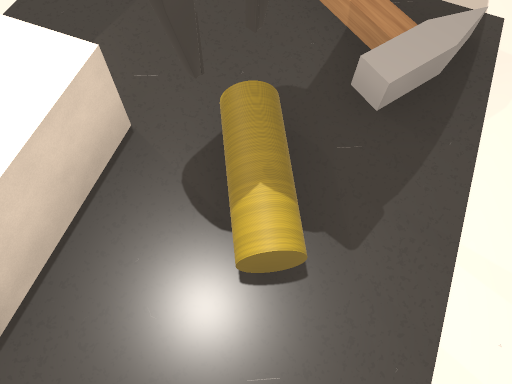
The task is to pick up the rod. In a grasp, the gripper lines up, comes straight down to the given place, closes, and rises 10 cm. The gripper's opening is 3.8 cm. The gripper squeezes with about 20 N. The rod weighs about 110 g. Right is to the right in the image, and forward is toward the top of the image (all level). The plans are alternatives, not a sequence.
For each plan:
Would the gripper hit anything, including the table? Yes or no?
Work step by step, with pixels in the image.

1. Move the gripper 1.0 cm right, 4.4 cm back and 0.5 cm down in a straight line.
Path of the gripper's tip: (225, 49) to (242, 124)
Height above the table: 6.8 cm to 6.3 cm
Nothing is in the way.
Answer: No

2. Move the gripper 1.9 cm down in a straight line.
Path of the gripper's tip: (225, 49) to (226, 75)
Height above the table: 6.8 cm to 4.9 cm
Nothing is in the way.
Answer: No

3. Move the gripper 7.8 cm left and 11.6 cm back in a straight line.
Path of the gripper's tip: (225, 49) to (16, 265)
Height above the table: 6.8 cm to 6.8 cm
Nothing is in the way.
Answer: No
